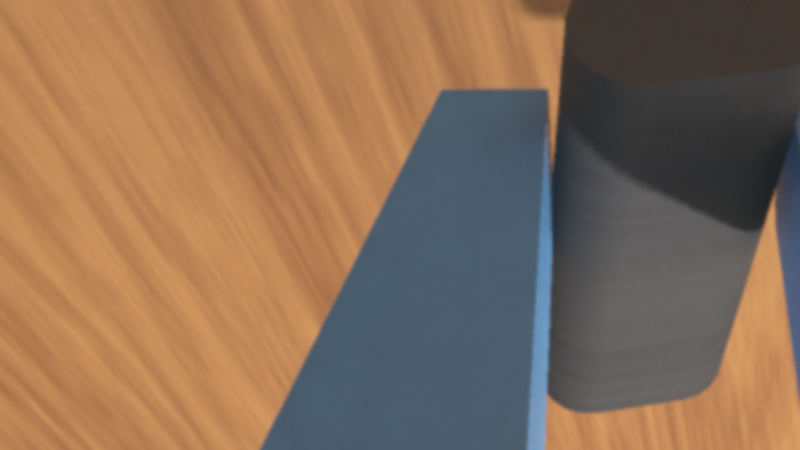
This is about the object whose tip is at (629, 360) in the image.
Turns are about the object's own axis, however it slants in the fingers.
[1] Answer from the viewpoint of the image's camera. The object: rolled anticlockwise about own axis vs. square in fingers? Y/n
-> yes
